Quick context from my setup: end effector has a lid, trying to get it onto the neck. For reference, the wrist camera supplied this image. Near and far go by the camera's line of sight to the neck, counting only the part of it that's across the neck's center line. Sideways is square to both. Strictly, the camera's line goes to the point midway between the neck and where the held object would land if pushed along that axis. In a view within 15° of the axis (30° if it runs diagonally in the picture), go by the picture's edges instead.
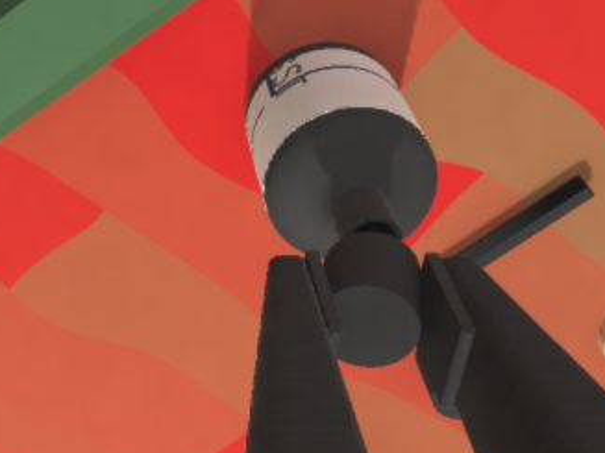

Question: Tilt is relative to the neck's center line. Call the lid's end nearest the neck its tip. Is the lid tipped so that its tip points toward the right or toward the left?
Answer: Its tip points toward the right.
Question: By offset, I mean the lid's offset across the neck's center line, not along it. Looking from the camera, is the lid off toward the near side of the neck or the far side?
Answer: Far side
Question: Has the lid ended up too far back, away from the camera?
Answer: Yes
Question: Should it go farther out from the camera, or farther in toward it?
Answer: Farther in toward the camera, 0.7 mm.
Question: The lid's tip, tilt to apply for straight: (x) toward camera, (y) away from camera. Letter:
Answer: x
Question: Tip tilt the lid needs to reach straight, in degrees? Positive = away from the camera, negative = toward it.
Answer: -7°
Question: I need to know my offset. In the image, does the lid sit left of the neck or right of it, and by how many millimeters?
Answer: Left of it, 2.1 mm
